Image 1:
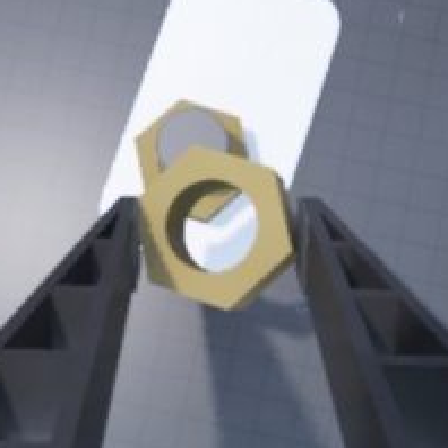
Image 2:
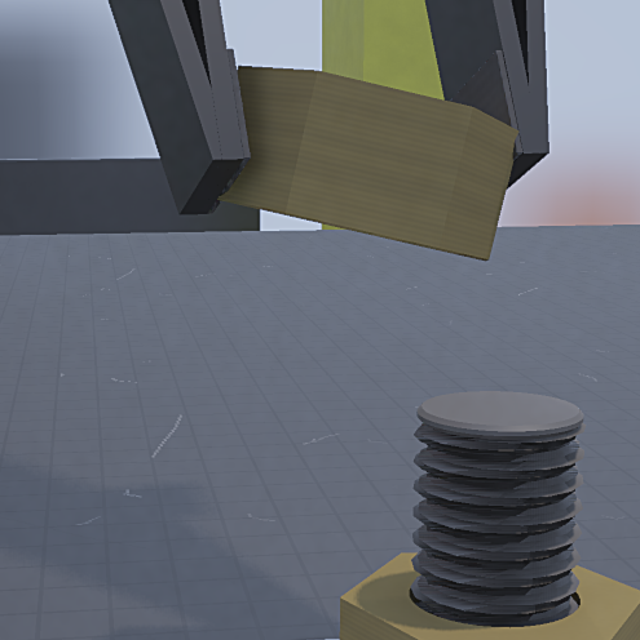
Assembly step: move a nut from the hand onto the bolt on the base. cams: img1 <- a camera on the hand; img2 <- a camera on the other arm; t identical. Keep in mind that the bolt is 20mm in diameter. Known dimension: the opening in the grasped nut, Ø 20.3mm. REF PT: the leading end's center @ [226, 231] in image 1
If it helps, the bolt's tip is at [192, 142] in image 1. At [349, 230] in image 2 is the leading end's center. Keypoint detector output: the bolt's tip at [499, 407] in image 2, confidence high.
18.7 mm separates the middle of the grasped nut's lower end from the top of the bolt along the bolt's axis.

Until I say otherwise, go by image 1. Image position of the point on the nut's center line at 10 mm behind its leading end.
[217, 228]
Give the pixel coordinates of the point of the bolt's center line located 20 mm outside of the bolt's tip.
[191, 126]
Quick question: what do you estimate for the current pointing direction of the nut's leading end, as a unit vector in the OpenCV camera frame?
[0.26, 0.17, 0.95]
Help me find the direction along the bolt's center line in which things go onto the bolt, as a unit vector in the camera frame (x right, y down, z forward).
[0.02, 0.17, 0.99]
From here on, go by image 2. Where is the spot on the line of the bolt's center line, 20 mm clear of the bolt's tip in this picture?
[505, 235]
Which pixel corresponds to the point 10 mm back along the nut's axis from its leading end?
[367, 153]
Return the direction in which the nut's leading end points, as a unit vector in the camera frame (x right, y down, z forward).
[-0.22, 0.97, 0.12]
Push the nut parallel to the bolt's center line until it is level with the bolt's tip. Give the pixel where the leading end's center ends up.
[348, 372]
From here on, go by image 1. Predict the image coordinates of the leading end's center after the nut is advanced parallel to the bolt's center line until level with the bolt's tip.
[224, 238]
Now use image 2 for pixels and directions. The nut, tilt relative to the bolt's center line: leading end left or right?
Left
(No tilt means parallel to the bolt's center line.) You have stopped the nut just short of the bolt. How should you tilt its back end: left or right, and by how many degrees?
Left, 12.5°
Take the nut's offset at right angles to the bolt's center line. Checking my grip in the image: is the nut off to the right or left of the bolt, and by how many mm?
Left, 19 mm
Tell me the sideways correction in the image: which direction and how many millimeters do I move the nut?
Right, 19 mm
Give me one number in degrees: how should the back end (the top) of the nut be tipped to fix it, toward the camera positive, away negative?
+6.1°
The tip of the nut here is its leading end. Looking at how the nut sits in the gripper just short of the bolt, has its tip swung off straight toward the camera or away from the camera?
Its tip has swung 6.1° toward the camera.
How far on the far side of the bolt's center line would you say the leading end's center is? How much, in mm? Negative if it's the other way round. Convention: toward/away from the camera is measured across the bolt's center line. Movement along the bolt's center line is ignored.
19
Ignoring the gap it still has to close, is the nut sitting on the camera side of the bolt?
No
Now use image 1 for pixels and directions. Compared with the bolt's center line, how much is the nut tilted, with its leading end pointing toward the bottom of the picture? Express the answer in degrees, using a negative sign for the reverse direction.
0.2
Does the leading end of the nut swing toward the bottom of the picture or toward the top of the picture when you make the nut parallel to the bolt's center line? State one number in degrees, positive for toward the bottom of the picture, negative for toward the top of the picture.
-0.2
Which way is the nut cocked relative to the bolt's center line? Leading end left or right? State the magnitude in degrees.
13.9° right
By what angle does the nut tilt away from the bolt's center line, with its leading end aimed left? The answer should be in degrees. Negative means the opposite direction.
-13.9
